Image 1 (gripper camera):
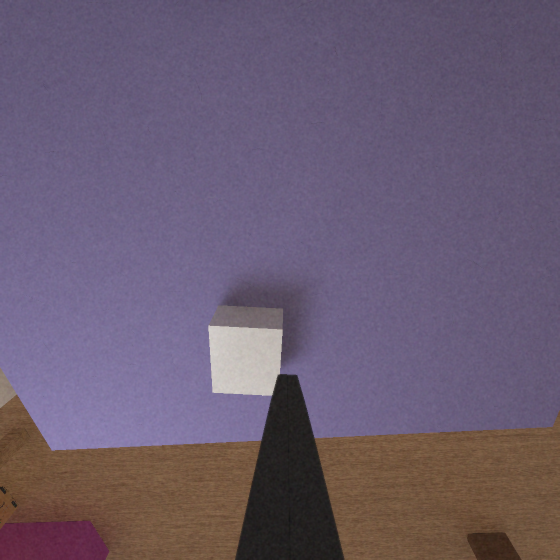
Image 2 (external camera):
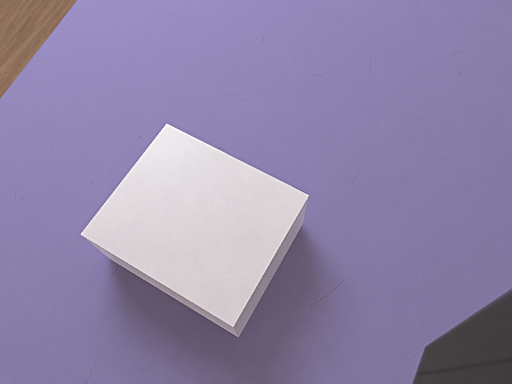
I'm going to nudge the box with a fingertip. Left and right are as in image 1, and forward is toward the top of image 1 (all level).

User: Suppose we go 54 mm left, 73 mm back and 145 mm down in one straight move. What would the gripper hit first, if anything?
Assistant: The box
